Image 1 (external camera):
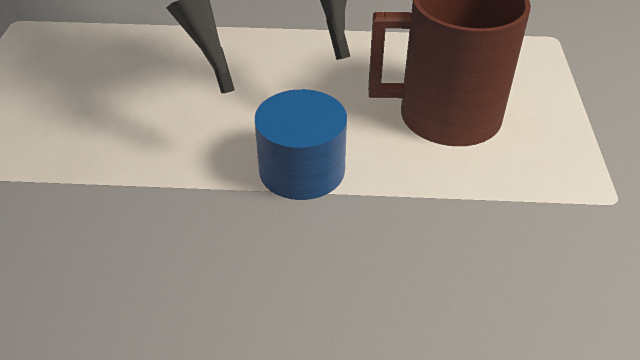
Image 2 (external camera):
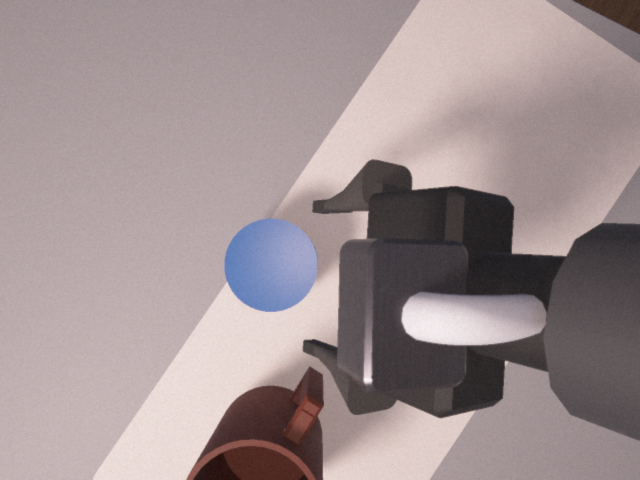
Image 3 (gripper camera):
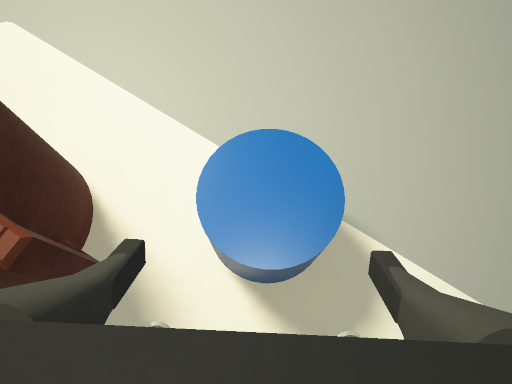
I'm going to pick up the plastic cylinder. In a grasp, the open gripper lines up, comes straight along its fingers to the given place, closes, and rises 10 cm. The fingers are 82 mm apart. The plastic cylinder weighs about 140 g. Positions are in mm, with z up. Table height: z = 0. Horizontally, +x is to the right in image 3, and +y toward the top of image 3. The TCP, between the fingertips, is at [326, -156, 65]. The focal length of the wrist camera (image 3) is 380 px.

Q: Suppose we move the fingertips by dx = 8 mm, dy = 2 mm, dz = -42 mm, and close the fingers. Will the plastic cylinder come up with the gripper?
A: No

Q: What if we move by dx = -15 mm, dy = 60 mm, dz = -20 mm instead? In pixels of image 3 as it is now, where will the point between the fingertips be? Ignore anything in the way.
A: [225, 136]

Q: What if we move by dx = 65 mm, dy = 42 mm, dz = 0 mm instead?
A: [418, 153]

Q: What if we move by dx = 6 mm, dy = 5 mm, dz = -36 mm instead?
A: [269, 259]

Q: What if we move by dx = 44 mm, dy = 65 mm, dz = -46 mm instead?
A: [338, 150]
